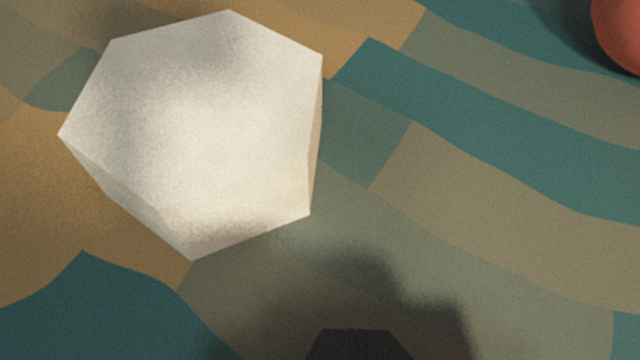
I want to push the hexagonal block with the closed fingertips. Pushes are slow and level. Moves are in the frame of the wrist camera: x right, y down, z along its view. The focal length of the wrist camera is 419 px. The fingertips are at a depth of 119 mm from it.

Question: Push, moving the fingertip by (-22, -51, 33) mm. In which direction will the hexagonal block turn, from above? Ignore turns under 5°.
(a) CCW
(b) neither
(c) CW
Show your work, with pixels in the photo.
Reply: The push goes from (354, 338) to (285, 164).
In the photo, it goes mostly up.
The center of mass is at (211, 128). Projected to the push's height, it's at (216, 145).
The push's line passes right of the center of mass.
Pushing up, right of the center of mass, turns it counterclockwise.
Answer: a
